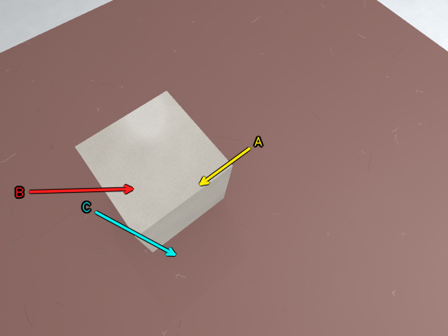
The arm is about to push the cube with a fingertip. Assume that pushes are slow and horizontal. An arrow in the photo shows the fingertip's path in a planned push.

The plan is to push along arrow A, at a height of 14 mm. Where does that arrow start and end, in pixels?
From (249, 148) to (200, 184)

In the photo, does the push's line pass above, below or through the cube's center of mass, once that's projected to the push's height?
Below it

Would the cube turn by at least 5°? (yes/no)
yes
